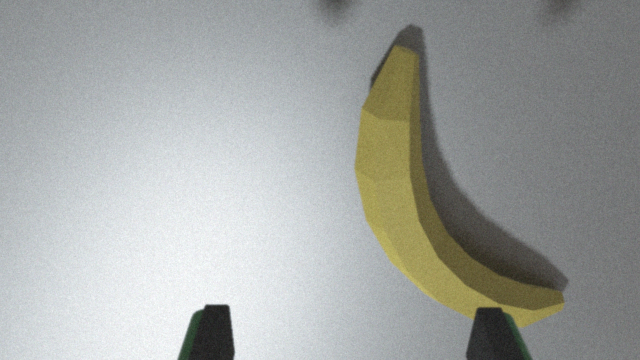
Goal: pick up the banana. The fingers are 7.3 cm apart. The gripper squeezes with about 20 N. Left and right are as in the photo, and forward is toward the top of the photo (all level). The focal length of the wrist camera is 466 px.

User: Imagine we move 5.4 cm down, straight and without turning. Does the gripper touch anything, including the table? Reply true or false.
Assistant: false

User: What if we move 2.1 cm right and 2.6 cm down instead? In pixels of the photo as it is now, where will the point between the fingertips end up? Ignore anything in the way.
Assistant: (407, 274)

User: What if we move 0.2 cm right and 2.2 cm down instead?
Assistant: (354, 281)

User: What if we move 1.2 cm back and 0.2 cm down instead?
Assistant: (350, 351)
